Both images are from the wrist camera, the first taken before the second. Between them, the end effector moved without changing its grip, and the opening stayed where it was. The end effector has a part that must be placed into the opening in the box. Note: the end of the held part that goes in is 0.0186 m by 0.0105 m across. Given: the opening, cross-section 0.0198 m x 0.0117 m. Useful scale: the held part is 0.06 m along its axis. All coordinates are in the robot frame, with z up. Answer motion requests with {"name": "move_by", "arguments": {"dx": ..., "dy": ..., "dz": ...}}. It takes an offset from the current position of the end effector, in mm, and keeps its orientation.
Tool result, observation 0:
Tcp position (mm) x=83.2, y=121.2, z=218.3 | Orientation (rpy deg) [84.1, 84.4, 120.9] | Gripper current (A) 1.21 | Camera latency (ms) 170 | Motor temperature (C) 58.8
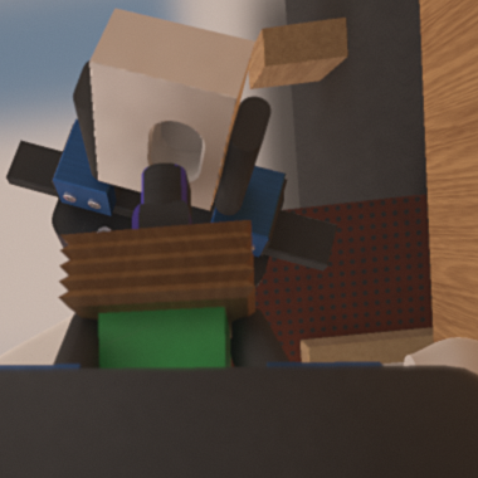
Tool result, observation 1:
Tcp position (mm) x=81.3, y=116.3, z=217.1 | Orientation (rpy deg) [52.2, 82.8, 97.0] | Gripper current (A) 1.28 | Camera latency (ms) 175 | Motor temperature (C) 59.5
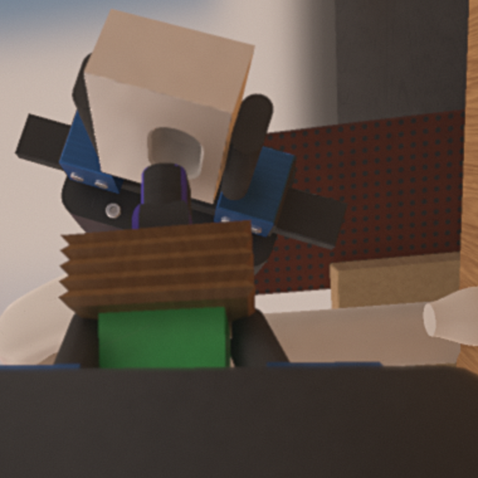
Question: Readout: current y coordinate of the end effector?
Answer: 116.3 mm

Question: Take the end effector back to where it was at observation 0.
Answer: {"name": "move_by", "arguments": {"dx": 1.9, "dy": 4.9, "dz": 1.2}}

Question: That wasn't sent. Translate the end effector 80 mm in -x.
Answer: {"name": "move_by", "arguments": {"dx": -80.0, "dy": 0.0, "dz": 0.0}}
